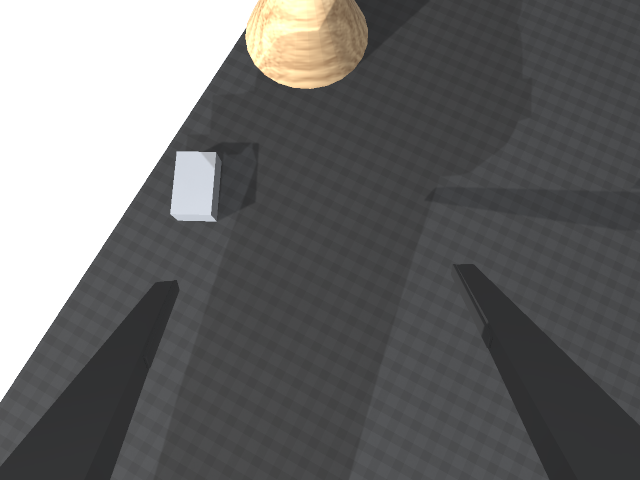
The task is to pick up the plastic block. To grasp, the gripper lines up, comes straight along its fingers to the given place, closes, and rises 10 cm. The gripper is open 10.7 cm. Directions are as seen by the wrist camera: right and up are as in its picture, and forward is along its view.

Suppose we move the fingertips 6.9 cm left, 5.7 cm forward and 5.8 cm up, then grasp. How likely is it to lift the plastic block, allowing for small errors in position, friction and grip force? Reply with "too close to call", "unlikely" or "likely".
unlikely
